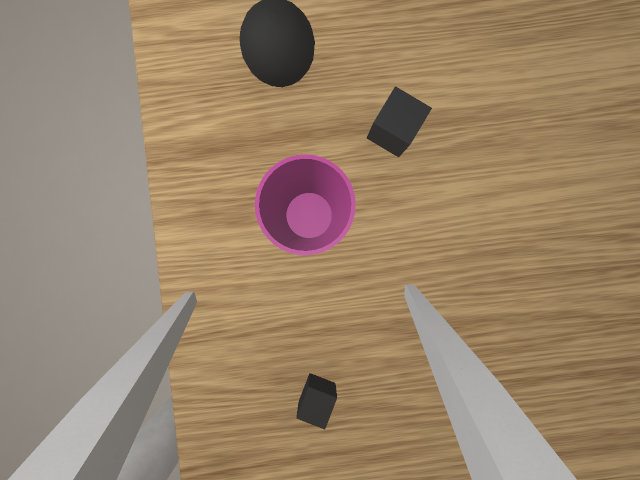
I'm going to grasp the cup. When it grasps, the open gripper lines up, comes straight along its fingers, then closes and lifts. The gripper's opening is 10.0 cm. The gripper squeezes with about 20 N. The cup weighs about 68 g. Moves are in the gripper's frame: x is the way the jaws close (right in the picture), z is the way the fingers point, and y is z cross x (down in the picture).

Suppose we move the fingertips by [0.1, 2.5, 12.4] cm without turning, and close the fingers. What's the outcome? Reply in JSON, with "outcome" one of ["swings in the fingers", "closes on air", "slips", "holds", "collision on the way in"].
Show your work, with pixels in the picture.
Open fingertips: [252, 227] and [364, 223]
Their height above the table: 6.4 cm
Way in: clear.
The fingers overlap it by 3.3 cm from their tips.
Width at the pads: 6.8 cm
Once gripped, the pads press on it about 20° from head-on.
Weight: about 68 g
Center of mass: [307, 211]
The pads can hold that.
Answer: {"outcome": "holds"}

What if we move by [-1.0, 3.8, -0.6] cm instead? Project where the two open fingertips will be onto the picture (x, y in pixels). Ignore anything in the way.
[189, 362] and [380, 355]

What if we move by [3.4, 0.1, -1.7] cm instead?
[261, 322] and [494, 314]

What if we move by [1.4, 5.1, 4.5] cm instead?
[256, 309] and [399, 304]

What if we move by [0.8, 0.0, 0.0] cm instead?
[212, 295] and [421, 288]

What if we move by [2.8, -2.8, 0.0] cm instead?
[246, 242] and [477, 234]

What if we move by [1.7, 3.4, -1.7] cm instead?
[235, 372] and [441, 365]

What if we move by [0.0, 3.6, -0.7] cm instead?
[207, 358] and [400, 352]
